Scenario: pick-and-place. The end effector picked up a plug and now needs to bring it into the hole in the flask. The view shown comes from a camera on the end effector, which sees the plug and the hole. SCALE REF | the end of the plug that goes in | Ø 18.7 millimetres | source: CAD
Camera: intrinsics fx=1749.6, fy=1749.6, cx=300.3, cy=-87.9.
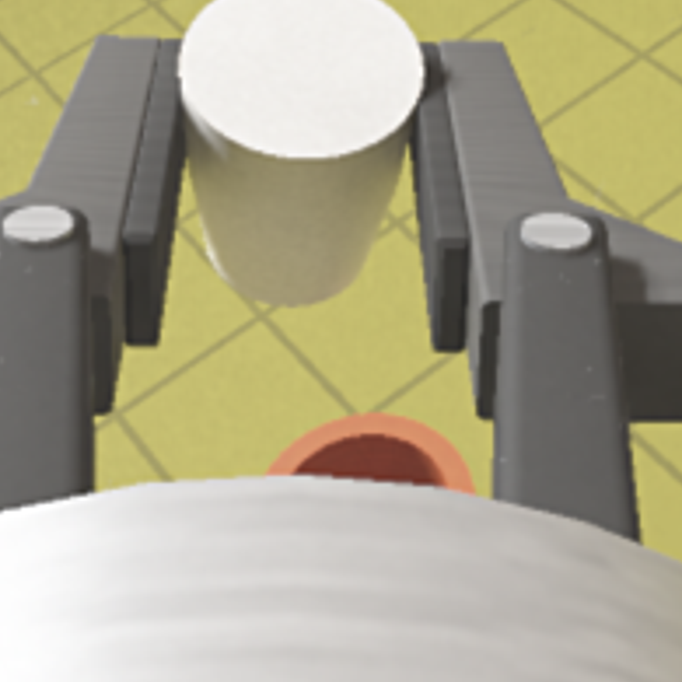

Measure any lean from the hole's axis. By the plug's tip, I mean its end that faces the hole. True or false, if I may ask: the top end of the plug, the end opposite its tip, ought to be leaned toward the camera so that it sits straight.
False
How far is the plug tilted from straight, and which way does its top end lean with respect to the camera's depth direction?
10 degrees, top end toward the camera
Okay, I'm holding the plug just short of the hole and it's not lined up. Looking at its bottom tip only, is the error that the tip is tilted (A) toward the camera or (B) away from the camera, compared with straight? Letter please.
B
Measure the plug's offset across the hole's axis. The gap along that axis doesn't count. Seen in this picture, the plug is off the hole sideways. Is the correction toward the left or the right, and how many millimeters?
Toward the left, 1.3 mm
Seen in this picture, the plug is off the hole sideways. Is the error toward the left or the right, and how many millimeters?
Toward the right, 1.3 mm
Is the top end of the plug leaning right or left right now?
Right
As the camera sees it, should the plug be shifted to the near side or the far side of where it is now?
the far side
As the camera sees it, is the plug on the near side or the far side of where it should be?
the near side
